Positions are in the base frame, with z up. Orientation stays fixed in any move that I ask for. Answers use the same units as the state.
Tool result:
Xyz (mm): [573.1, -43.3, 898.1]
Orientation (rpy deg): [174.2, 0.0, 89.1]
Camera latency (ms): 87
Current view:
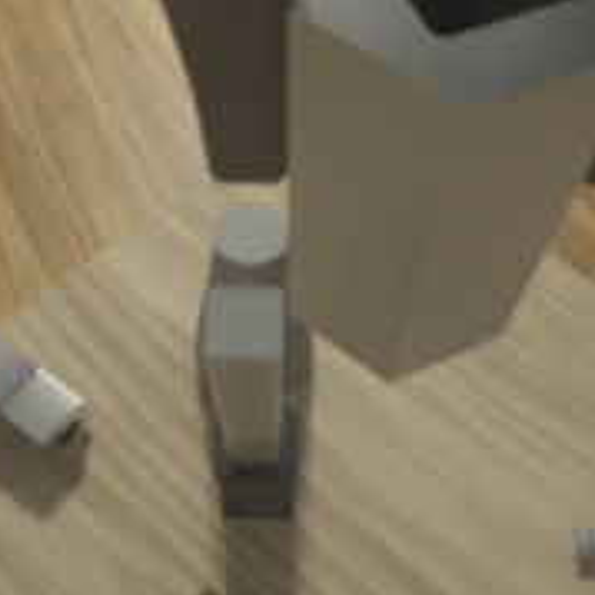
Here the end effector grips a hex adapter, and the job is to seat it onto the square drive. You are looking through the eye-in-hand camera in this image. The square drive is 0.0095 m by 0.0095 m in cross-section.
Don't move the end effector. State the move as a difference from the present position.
[0.0, 0.0, 0.0]
